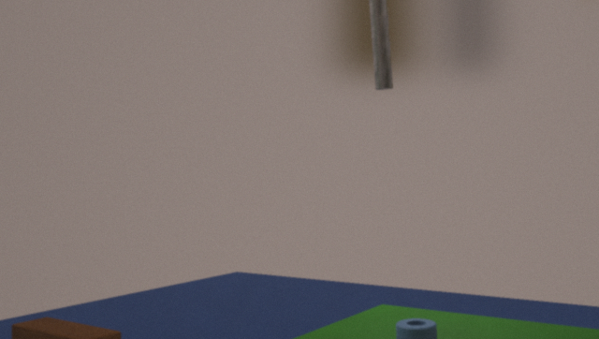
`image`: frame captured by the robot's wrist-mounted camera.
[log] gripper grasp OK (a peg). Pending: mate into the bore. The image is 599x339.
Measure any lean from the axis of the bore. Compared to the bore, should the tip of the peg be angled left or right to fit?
Left.
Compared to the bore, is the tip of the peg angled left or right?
Right.
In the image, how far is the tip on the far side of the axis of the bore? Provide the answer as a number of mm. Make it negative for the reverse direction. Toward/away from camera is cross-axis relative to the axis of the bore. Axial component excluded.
-1.0
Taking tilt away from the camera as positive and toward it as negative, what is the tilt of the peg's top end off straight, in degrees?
-4°
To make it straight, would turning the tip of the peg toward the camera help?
Yes
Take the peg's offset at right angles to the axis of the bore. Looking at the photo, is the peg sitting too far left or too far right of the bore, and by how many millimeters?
Too far left, 9.0 mm
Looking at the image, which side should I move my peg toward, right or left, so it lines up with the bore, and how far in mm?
Right, 9.0 mm
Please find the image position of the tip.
[384, 88]
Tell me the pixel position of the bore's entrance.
[416, 323]
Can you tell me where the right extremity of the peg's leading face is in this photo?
[393, 88]
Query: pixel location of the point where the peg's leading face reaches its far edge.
[384, 89]
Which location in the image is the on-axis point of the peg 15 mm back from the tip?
[380, 40]
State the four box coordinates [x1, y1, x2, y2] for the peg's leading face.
[375, 87, 393, 89]
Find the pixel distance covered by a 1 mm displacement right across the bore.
3.1
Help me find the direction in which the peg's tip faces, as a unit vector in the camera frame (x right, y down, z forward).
[0.07, 0.99, 0.09]
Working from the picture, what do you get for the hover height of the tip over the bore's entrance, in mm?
74.3 mm
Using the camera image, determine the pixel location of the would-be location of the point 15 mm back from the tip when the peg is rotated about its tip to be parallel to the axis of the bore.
[383, 40]
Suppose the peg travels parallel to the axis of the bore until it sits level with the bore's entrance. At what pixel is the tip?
[387, 324]
